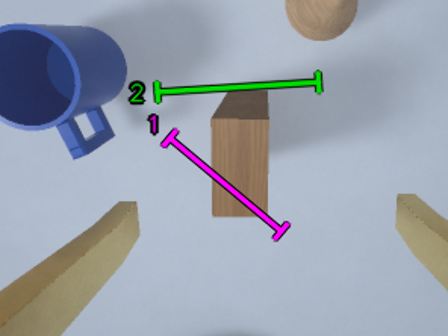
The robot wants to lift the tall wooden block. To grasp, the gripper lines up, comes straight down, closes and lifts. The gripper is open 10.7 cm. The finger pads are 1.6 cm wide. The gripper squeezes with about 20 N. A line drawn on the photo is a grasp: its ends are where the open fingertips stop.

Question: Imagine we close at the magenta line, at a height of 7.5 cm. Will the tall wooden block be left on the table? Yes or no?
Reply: Yes
